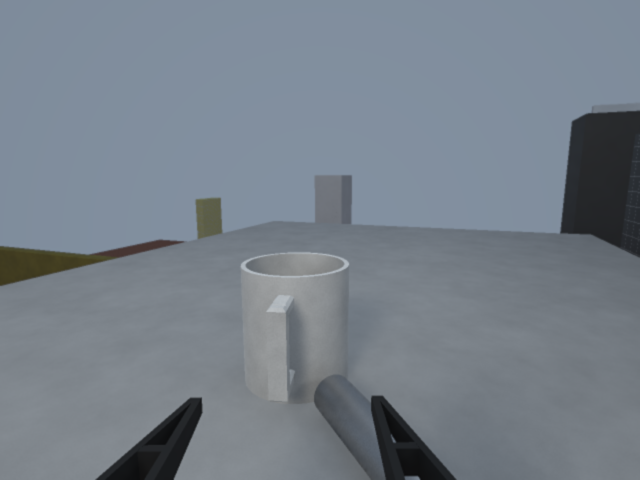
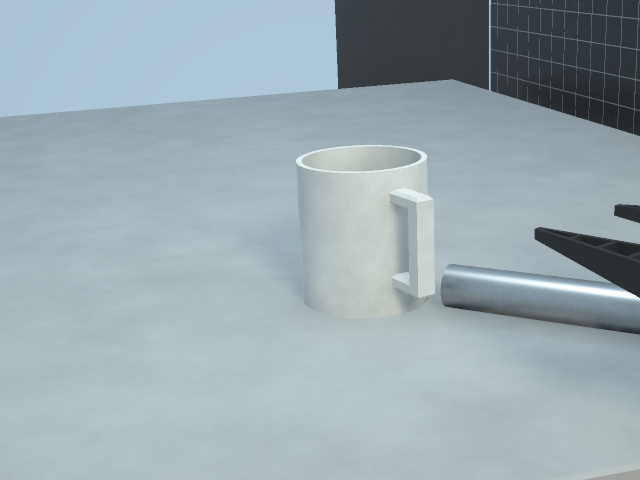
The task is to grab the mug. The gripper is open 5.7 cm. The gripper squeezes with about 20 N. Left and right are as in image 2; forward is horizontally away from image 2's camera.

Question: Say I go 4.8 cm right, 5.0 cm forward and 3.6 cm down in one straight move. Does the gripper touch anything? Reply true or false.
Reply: false
